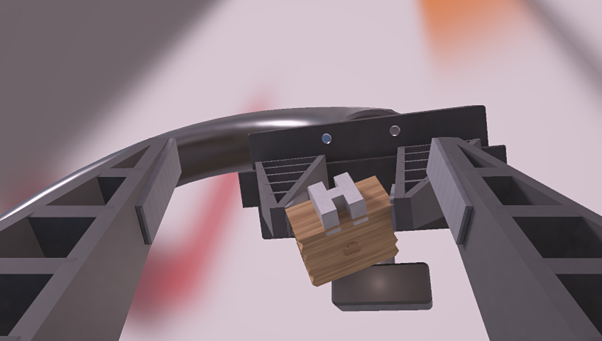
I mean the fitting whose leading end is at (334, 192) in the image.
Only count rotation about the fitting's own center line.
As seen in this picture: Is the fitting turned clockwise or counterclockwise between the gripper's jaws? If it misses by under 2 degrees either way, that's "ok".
counterclockwise
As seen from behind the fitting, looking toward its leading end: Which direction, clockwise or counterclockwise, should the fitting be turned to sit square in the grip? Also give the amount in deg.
counterclockwise, 24 degrees
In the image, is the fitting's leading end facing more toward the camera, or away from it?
toward
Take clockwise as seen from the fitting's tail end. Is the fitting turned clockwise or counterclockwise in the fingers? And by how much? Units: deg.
clockwise, 24 degrees
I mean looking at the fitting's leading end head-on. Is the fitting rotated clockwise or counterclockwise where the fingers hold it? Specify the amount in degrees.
counterclockwise, 24 degrees
